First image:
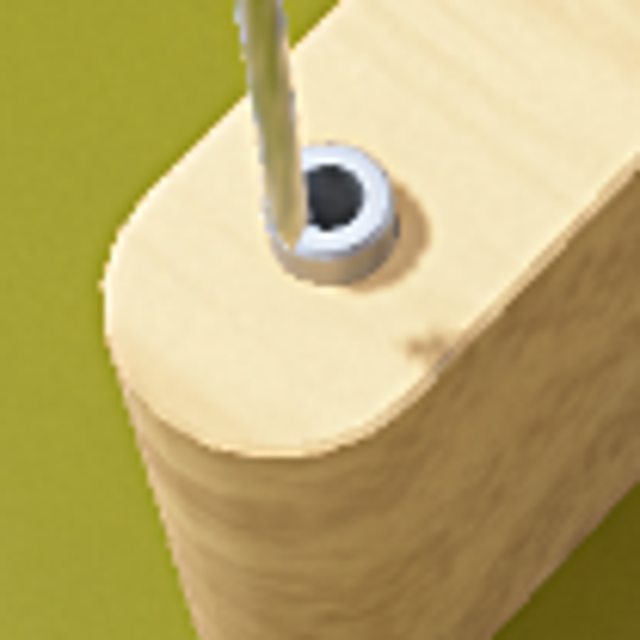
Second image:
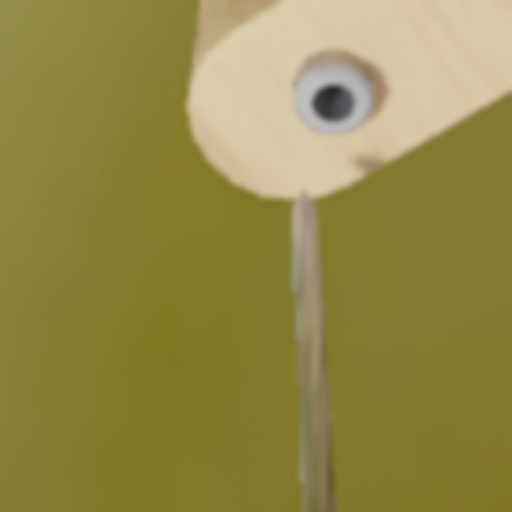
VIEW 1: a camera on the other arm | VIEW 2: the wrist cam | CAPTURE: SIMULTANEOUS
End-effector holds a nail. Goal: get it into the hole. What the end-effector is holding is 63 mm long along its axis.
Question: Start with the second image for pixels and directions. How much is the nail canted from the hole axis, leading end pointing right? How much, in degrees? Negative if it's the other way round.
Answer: -1
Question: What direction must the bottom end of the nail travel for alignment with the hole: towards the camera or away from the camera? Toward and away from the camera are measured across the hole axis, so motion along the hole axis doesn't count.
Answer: towards
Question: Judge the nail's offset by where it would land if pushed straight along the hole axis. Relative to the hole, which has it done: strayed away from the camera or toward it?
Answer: away
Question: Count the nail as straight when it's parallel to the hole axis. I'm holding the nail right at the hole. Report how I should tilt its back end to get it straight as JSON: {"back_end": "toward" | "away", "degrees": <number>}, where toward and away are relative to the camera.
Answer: {"back_end": "away", "degrees": 2}
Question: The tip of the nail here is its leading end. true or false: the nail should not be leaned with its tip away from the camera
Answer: true
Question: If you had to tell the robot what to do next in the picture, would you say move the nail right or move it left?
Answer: I'd say move it right.
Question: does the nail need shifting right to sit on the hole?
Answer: yes
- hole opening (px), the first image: (328, 197)
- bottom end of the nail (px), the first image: (293, 248)
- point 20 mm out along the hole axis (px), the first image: (297, 4)
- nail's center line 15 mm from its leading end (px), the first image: (271, 93)
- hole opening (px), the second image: (333, 103)
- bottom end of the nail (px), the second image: (303, 190)
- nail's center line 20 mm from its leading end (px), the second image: (310, 324)
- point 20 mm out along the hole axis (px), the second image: (338, 230)
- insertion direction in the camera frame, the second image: [-0.01, -0.52, 0.85]
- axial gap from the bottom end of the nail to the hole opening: 5.8 mm
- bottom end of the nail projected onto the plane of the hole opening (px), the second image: (303, 155)
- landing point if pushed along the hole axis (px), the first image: (302, 297)
